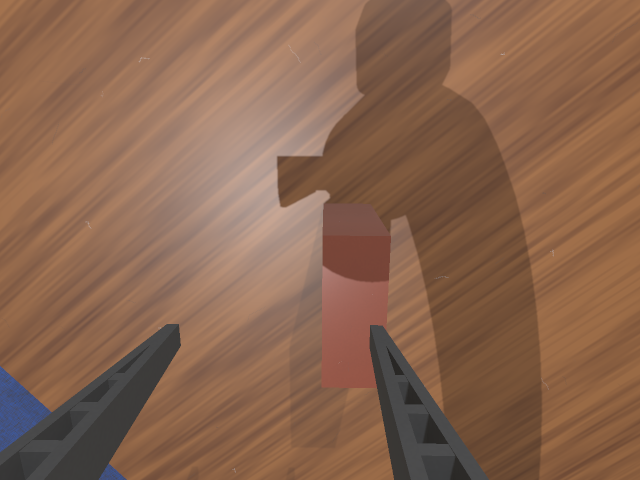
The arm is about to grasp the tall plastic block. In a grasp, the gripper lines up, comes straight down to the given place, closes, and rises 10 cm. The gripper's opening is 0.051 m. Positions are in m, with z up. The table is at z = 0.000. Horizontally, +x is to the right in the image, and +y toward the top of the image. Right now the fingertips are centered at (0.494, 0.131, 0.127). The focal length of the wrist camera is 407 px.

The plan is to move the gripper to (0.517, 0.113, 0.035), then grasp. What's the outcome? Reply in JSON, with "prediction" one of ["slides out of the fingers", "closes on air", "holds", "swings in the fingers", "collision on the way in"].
{"prediction": "holds"}

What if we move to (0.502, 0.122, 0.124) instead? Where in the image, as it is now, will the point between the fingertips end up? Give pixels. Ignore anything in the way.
(306, 359)

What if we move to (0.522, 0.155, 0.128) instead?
(386, 252)
